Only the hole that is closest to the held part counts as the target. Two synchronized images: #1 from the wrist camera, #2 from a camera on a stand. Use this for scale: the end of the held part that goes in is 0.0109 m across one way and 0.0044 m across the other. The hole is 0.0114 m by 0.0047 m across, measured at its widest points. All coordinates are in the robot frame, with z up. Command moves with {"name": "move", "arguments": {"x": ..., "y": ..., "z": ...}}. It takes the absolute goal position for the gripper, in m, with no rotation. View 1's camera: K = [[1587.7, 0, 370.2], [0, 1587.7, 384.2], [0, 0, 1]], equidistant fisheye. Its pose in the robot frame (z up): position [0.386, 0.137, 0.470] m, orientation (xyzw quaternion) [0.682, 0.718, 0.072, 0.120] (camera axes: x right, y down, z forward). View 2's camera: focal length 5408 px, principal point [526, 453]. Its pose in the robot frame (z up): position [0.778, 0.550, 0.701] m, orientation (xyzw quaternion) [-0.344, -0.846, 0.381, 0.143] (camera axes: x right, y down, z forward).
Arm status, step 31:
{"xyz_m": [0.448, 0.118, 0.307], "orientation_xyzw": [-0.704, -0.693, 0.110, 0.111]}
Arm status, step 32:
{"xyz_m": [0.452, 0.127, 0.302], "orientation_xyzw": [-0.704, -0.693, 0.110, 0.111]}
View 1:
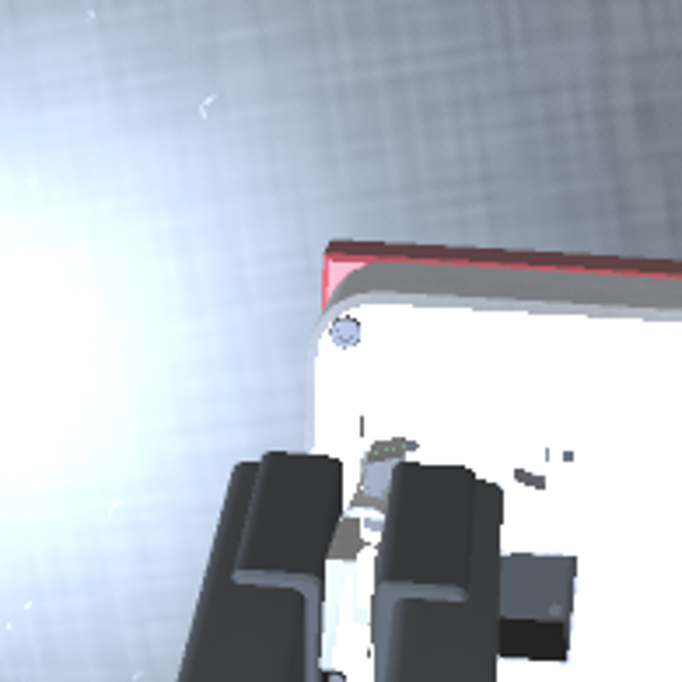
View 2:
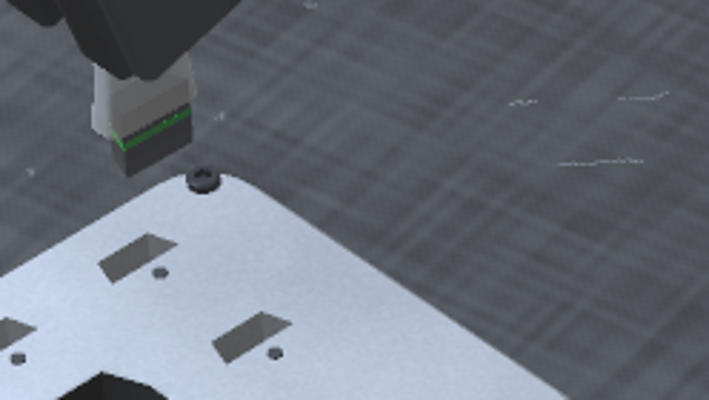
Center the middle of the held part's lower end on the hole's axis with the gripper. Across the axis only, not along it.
{"name": "move", "arguments": {"x": 0.454, "y": 0.124, "z": 0.302}}
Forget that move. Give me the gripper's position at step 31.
[0.448, 0.118, 0.307]
